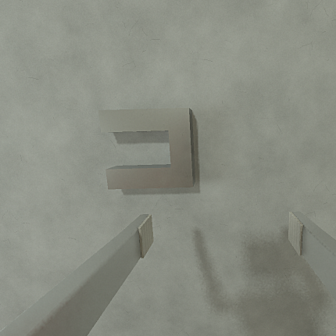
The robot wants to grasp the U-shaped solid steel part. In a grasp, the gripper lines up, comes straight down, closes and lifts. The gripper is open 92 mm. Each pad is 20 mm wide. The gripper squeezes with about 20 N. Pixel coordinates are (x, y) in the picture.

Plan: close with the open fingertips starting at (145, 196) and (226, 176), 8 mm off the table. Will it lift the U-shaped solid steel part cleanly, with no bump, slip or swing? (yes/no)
no
